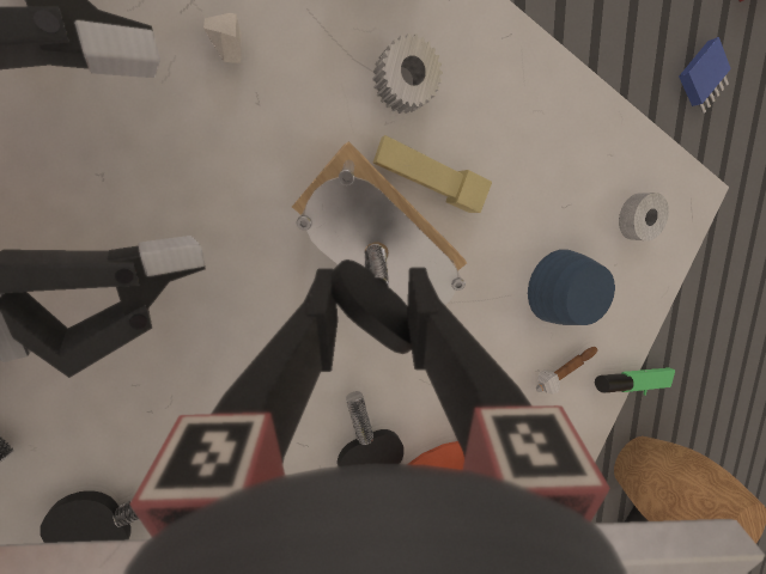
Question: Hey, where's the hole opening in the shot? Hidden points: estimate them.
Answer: [376, 253]
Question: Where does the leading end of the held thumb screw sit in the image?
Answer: [375, 253]
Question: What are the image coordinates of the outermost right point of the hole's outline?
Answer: [388, 252]
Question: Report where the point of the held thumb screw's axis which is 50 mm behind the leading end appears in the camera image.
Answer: [377, 317]
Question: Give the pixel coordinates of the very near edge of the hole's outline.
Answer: [376, 242]
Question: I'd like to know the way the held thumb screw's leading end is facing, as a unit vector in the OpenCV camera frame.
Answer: [-0.03, -0.51, 0.86]
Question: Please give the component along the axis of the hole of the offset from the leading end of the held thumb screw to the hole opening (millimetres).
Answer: 0 mm
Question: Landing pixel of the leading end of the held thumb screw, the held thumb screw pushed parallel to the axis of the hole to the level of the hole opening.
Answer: [375, 253]
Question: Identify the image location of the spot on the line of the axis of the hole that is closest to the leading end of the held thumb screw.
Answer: [376, 253]
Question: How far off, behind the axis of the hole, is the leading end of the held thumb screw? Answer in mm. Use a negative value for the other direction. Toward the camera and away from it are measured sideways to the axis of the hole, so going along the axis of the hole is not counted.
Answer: 0
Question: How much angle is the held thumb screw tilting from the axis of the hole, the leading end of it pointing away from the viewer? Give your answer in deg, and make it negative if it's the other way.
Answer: 0
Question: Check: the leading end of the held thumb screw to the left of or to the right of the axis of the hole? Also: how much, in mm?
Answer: Left, 1 mm
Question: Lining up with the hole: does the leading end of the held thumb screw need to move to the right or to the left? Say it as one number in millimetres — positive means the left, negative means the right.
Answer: -1
